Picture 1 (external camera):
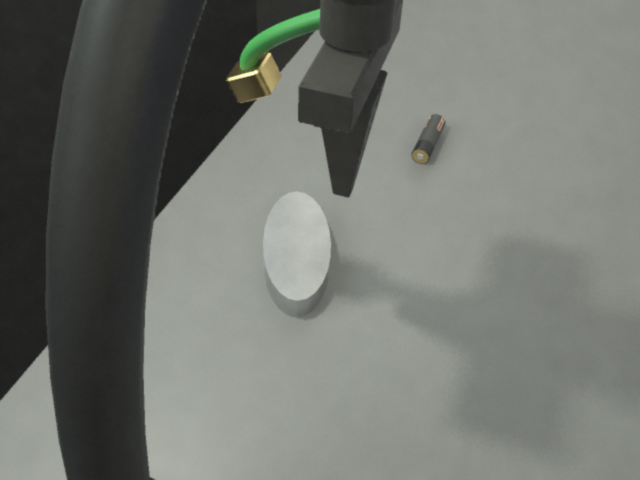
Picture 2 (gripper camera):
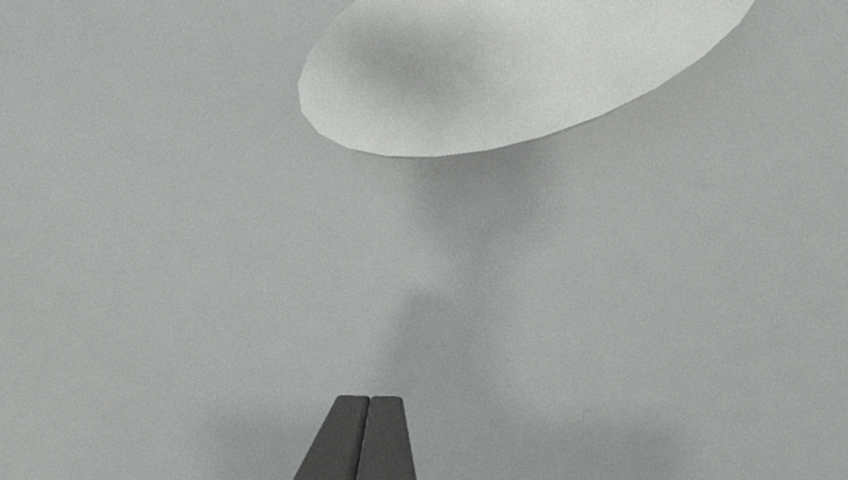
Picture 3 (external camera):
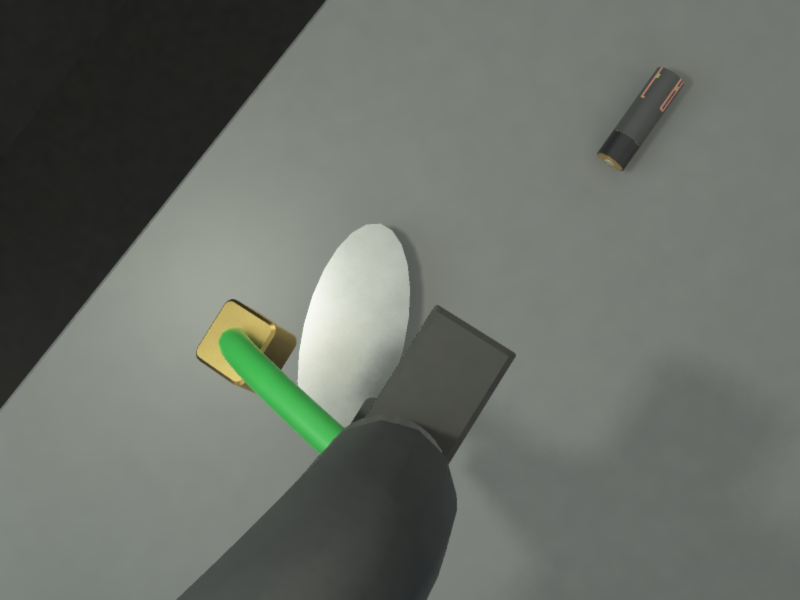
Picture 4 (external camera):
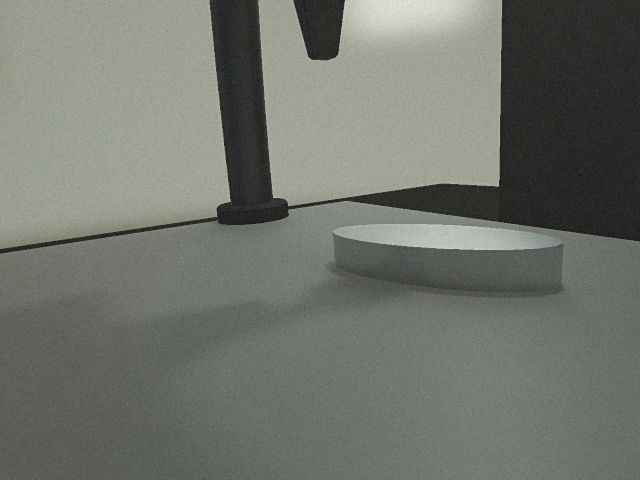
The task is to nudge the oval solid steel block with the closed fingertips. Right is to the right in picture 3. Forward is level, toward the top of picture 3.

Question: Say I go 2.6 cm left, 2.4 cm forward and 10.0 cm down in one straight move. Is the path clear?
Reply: Yes
